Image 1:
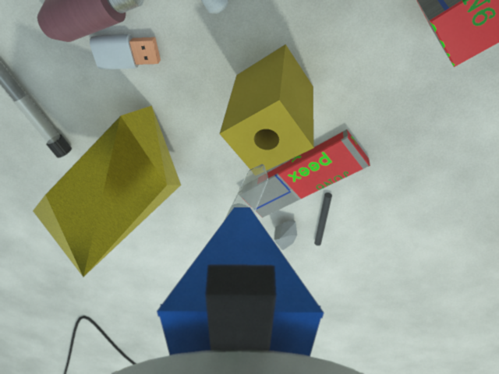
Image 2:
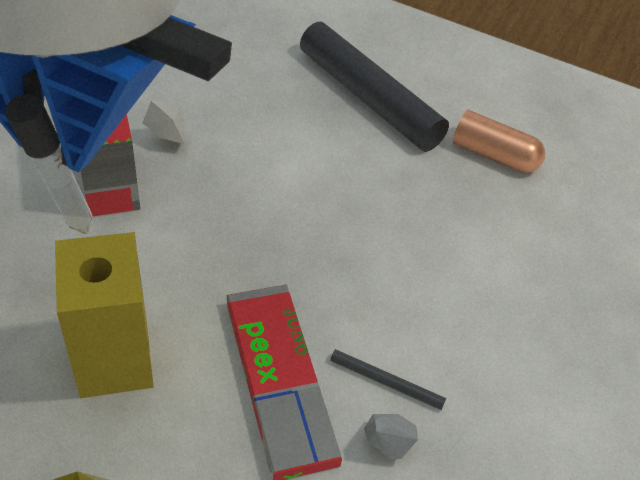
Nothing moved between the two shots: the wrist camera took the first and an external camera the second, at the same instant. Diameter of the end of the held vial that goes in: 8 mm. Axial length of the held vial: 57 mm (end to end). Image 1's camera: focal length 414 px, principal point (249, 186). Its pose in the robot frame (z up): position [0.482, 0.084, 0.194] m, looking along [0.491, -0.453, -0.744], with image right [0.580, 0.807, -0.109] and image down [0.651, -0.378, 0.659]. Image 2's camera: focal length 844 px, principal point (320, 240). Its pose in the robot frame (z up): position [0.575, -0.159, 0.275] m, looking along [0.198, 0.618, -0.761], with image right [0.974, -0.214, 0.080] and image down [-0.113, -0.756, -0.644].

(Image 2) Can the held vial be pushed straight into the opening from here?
No. Swing the held vial's rear end 9° right and 5° to the far side, pivoting on its leading end. Then slide it straight in.
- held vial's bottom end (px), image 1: (262, 166)
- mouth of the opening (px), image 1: (266, 139)
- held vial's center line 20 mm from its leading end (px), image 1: (247, 198)
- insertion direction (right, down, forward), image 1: [0.11, -0.66, 0.74]
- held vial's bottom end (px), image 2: (85, 231)
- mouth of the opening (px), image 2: (95, 269)
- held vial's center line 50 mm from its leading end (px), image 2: (32, 125)
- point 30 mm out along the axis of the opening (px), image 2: (83, 208)
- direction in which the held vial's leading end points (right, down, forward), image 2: [0.04, 0.54, 0.84]
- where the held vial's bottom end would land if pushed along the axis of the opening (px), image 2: (93, 269)
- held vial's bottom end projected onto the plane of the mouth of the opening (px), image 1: (266, 137)
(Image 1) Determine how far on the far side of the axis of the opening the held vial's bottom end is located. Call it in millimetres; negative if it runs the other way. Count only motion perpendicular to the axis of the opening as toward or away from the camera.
-1
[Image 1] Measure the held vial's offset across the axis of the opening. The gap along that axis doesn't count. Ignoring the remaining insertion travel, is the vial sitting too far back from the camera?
No.
